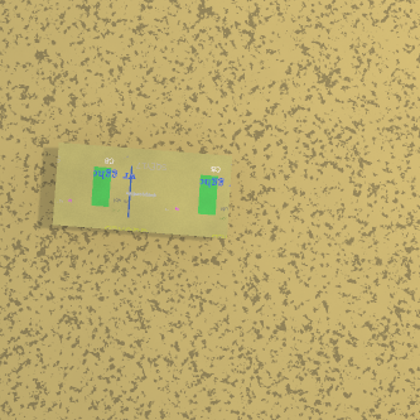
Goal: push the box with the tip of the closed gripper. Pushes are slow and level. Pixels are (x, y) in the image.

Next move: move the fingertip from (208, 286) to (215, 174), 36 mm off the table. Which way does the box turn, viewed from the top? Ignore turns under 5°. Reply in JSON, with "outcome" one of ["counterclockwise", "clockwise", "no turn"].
{"outcome": "counterclockwise"}
